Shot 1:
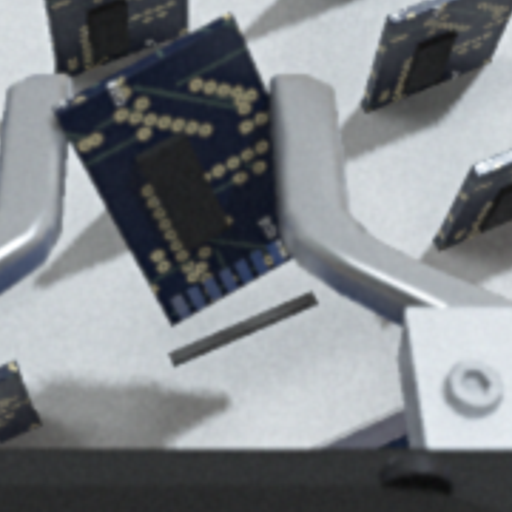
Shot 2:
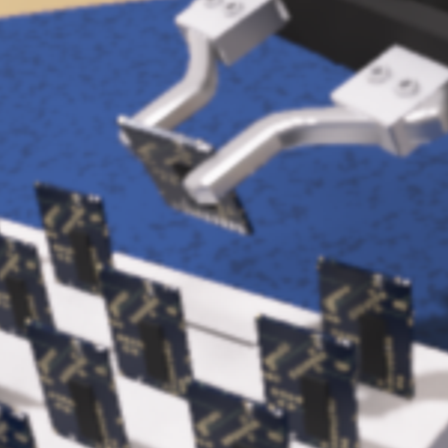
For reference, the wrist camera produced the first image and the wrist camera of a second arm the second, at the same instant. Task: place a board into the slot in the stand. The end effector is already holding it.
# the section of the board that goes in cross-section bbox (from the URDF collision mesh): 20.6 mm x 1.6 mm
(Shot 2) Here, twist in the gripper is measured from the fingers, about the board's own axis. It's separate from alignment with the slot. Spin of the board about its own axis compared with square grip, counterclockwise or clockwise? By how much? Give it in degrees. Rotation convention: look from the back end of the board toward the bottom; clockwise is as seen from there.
20° counterclockwise
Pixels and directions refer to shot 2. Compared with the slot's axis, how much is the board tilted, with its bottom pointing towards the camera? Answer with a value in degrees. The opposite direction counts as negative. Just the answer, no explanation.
-30
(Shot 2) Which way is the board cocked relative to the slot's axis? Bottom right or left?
right
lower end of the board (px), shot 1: [250, 278]
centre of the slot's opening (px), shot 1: [244, 328]
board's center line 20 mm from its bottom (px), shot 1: [190, 156]
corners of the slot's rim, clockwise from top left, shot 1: [167, 353], [312, 290], [319, 304], [173, 368]
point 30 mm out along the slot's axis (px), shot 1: [256, 259]
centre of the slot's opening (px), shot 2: [217, 333]
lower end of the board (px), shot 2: [211, 218]
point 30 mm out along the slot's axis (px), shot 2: [200, 217]
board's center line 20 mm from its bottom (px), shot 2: [184, 170]
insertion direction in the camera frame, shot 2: [0.10, 0.80, 0.59]
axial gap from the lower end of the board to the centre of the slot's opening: 29.3 mm
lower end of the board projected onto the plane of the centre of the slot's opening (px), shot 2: [226, 331]
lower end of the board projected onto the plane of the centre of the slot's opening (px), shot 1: [239, 343]
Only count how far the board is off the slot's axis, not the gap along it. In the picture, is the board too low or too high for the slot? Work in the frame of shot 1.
It's too low in the picture.
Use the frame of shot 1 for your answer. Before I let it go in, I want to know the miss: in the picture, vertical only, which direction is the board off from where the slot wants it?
Down
